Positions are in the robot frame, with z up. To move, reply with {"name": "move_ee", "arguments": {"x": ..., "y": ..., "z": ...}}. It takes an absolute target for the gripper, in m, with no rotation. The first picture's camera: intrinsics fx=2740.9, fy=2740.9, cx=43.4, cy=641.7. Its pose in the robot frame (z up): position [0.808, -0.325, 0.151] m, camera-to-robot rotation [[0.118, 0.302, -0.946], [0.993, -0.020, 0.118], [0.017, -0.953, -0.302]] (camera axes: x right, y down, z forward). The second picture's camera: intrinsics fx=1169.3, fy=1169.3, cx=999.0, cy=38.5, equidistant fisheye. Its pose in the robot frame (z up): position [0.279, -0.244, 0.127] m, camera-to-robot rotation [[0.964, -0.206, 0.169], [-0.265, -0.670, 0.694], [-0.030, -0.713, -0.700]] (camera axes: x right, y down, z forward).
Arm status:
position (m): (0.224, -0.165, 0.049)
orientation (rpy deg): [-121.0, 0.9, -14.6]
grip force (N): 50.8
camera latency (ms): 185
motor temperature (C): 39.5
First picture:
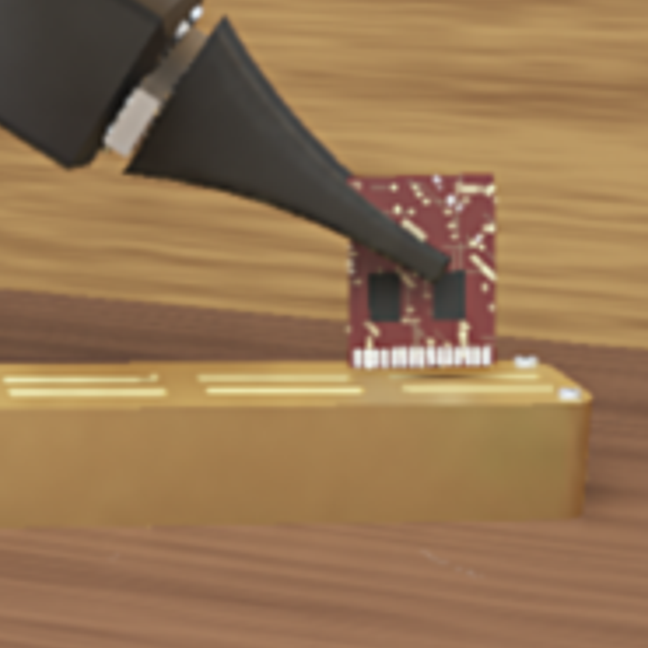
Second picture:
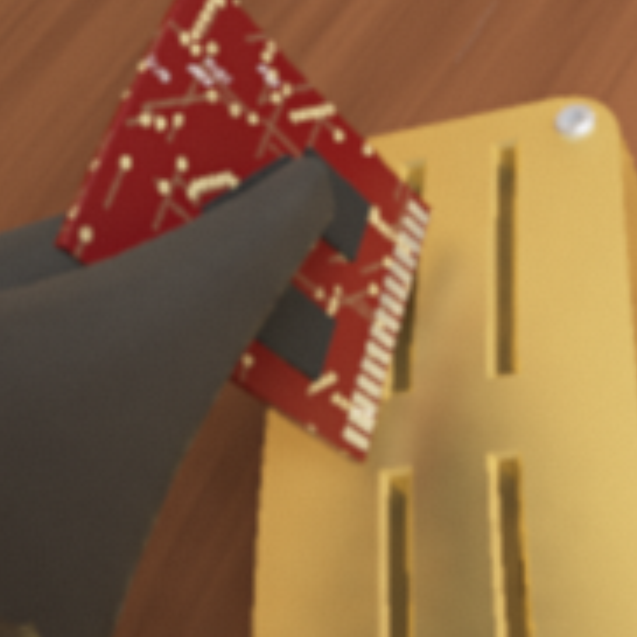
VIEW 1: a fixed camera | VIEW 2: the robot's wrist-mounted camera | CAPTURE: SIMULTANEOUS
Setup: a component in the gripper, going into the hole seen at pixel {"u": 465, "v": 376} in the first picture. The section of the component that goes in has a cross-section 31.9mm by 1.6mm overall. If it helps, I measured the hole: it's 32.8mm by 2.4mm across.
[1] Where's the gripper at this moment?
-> (0.224, -0.165, 0.049)
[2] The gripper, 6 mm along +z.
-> {"name": "move_ee", "arguments": {"x": 0.224, "y": -0.165, "z": 0.055}}
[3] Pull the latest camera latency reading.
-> 185 ms
